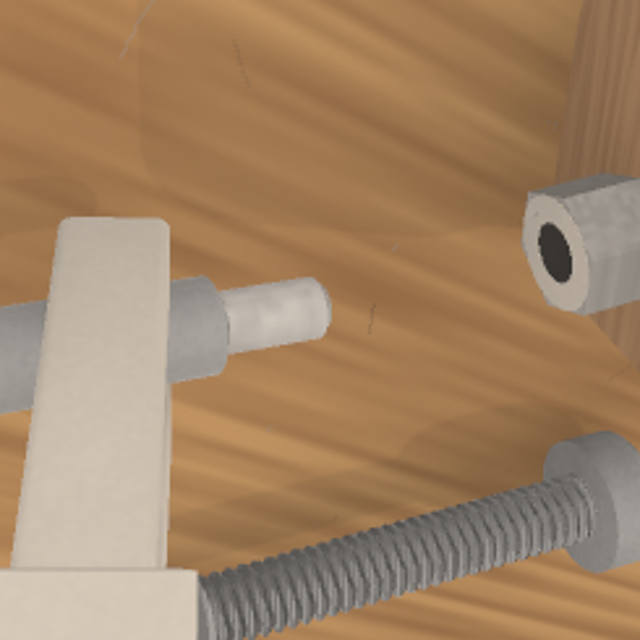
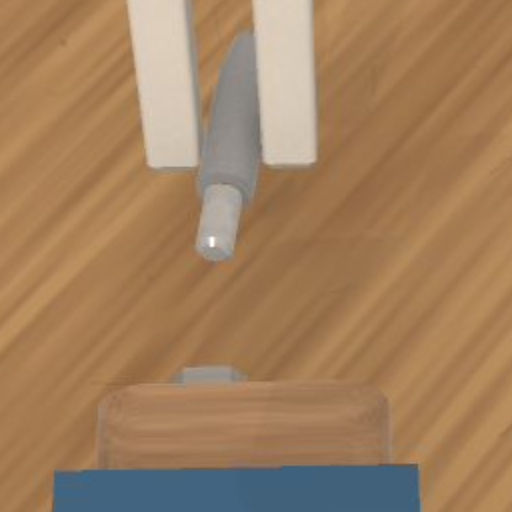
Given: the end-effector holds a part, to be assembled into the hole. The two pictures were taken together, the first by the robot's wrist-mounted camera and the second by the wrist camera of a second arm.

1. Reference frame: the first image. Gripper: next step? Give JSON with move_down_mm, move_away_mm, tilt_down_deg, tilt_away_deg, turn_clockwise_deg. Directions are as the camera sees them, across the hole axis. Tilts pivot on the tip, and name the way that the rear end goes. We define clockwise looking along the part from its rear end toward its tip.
{"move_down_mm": 1.0, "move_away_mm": -1.6, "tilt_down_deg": 5, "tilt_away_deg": 5, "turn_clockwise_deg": 0}
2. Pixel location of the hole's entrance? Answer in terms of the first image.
(555, 252)
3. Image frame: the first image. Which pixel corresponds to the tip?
(322, 306)
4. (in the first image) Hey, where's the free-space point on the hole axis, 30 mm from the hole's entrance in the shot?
(259, 334)
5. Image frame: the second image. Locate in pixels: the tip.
(213, 253)
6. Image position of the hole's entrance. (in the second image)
(211, 387)
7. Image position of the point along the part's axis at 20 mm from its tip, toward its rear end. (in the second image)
(233, 142)
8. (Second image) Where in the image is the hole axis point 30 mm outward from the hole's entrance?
(216, 206)
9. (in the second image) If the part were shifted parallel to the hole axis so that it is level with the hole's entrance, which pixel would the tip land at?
(209, 394)
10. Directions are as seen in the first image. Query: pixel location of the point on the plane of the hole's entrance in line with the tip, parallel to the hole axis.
(544, 245)
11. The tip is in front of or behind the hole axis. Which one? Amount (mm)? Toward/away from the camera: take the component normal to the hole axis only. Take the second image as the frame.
behind, 1.9 mm
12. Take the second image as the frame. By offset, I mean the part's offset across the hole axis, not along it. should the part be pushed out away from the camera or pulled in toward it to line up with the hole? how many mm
pulled in toward the camera, 1.9 mm
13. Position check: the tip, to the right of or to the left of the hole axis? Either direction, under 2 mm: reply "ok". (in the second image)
ok
